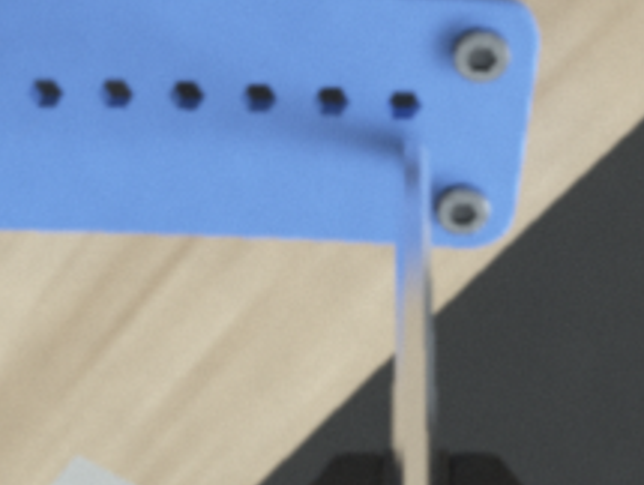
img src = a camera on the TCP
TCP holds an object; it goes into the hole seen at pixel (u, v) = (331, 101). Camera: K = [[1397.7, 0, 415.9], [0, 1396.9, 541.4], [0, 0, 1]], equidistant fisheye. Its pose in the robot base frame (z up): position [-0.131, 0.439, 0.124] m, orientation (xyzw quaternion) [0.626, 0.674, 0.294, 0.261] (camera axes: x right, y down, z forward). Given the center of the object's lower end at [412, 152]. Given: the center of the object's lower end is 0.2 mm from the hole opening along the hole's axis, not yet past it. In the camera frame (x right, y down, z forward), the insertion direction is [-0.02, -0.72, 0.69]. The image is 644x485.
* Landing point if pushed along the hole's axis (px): [412, 151]

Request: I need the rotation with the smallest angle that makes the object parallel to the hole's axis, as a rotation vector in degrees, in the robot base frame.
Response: [-1, 1, 0]

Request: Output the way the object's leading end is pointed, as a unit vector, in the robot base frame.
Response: [0.02, 0.01, -1.00]

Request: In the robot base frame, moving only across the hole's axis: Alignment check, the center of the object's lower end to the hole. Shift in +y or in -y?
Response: -y
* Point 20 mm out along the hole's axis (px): [323, 212]
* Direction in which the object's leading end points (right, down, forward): [-0.01, -0.71, 0.71]
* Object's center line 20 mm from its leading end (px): [413, 263]

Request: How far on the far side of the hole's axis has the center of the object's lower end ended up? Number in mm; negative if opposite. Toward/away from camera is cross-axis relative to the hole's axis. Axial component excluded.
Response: 6

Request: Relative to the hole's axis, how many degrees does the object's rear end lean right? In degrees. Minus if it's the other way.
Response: -1

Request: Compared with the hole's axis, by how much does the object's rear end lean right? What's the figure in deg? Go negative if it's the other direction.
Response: -1
